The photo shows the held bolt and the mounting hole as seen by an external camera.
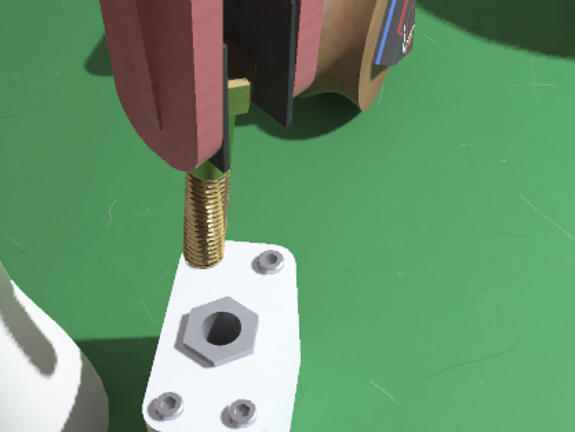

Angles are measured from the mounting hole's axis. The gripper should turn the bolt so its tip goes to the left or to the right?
So the tip goes to the right.
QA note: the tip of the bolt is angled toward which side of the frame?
Left
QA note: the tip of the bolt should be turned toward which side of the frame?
Right
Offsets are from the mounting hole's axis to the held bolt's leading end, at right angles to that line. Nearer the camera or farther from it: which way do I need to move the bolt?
Nearer the camera.
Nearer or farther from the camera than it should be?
farther
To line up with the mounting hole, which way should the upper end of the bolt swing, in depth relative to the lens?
Toward the lens
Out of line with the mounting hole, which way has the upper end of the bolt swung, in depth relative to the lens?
Away from the lens
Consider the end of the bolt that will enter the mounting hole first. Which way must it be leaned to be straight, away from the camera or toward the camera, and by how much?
Away from the camera, 1.9°
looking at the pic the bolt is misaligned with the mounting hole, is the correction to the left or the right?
to the right
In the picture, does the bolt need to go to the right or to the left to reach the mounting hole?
It needs to go to the right.
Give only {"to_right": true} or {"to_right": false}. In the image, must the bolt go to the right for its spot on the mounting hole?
{"to_right": true}
